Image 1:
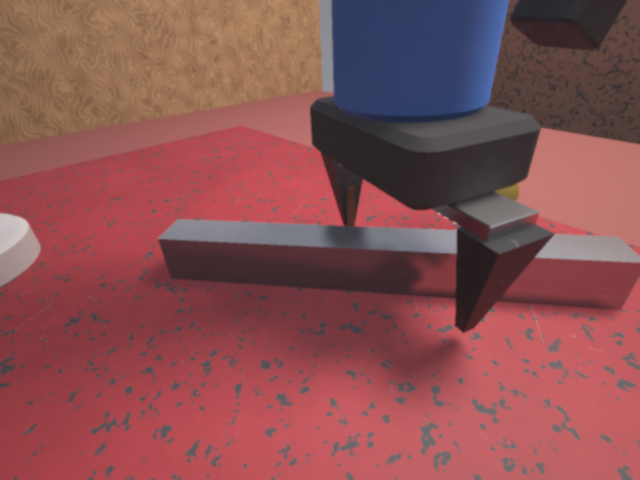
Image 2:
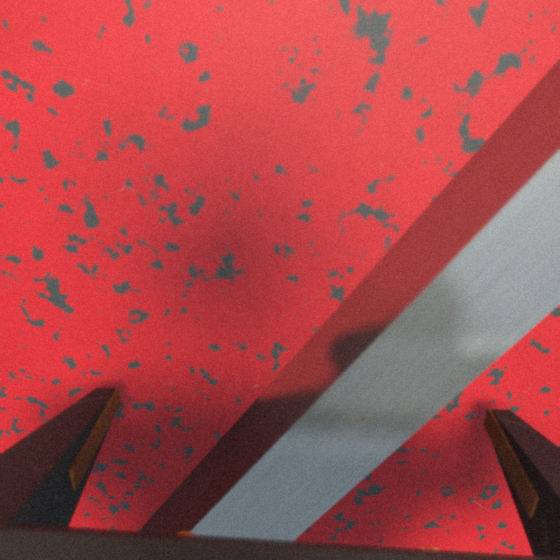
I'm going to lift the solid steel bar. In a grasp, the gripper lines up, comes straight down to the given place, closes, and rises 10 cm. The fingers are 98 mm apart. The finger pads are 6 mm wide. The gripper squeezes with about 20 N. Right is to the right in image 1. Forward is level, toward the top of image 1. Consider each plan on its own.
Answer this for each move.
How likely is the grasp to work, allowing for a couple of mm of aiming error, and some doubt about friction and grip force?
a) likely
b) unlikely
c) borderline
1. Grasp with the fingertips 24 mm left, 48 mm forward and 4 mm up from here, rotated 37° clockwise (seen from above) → b
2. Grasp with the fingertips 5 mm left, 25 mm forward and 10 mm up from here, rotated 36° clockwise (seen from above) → a
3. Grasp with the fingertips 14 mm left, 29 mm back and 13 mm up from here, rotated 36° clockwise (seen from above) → a
